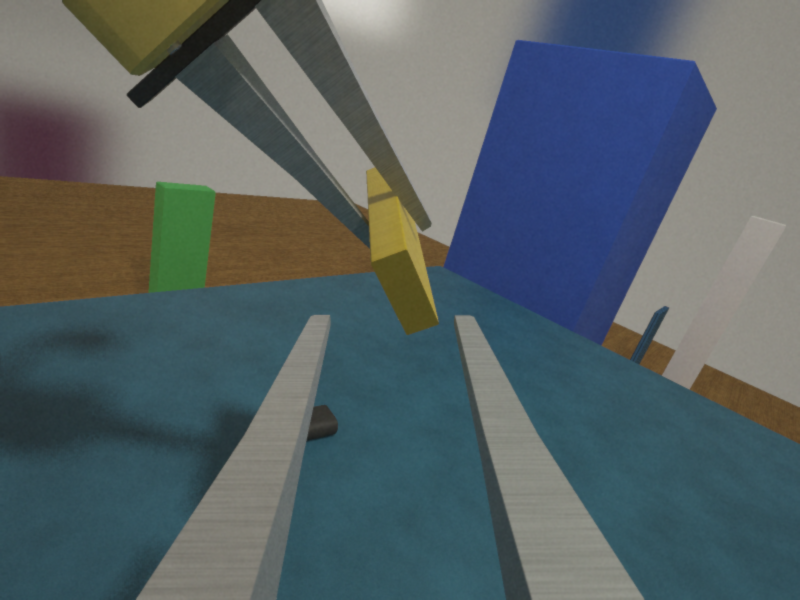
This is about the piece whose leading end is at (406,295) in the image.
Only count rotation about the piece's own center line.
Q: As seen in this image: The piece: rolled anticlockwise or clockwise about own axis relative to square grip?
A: clockwise
